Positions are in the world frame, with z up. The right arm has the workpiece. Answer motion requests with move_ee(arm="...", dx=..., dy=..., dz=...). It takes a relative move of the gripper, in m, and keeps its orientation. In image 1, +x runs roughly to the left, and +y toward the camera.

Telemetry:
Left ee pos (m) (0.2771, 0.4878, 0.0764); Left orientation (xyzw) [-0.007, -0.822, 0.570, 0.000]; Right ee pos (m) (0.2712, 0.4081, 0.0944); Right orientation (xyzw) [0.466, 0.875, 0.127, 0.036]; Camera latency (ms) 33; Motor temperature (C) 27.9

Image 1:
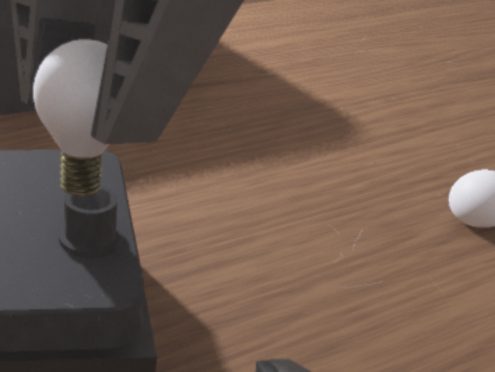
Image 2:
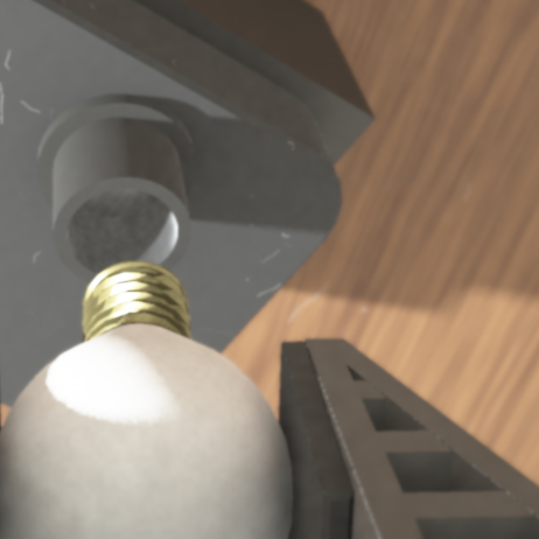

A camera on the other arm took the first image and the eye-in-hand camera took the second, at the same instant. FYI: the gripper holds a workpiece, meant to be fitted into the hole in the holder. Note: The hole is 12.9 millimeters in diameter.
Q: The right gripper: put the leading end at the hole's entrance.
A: move_ee(arm="right", dx=-0.0034, dy=-0.0037, dz=-0.0062)
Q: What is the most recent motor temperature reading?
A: 27.9 C
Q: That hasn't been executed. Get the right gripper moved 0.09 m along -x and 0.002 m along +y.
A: move_ee(arm="right", dx=-0.0900, dy=0.0020, dz=0.0000)
